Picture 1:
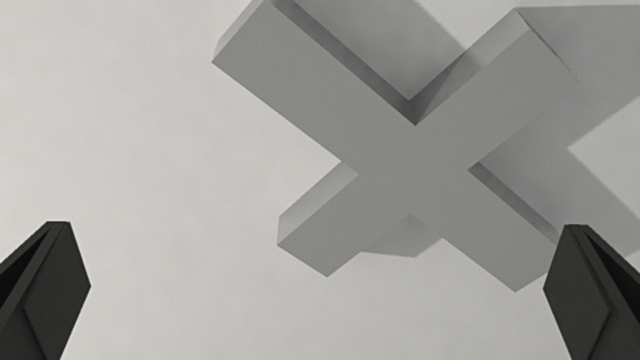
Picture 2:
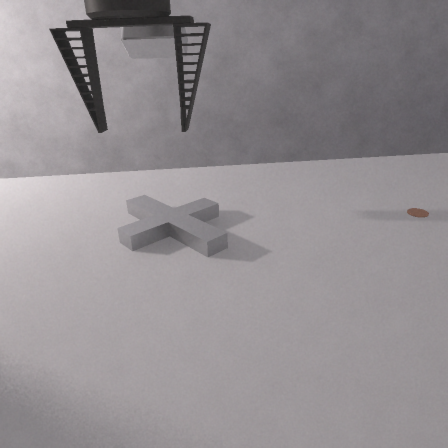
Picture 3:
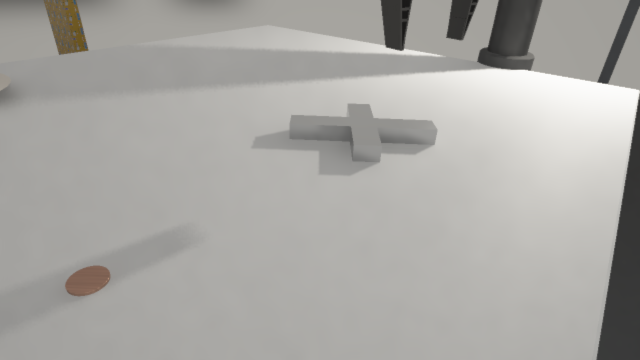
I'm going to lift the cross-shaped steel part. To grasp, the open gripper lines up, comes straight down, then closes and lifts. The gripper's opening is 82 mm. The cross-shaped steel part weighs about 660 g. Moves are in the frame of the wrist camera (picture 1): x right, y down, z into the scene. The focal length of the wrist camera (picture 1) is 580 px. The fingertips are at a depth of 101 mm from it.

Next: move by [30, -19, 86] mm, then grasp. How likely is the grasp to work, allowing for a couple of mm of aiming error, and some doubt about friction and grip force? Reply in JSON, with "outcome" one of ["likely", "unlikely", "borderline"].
{"outcome": "likely"}
